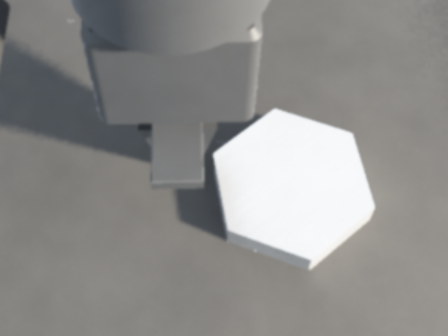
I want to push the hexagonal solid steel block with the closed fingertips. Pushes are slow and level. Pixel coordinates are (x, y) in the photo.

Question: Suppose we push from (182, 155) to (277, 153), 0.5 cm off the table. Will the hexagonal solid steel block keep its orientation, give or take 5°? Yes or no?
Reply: No
